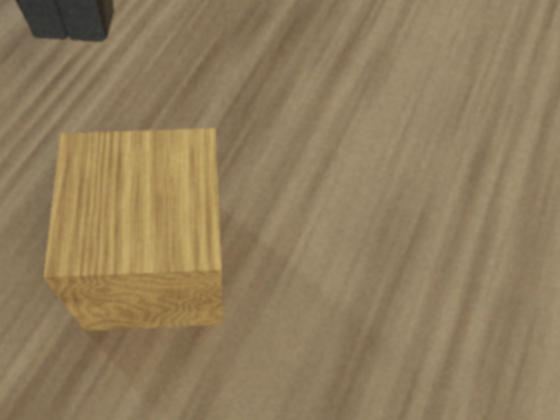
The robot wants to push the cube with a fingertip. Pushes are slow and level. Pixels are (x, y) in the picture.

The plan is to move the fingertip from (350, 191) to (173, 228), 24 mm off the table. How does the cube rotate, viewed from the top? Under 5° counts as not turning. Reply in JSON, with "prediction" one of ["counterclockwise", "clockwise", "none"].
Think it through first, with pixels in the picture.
In the picture, it goes mostly left.
The center of mass is at (146, 234).
The push's line passes through the center of mass.
Pushing left, through the center of mass, slides it with almost no turn.
Answer: {"prediction": "none"}
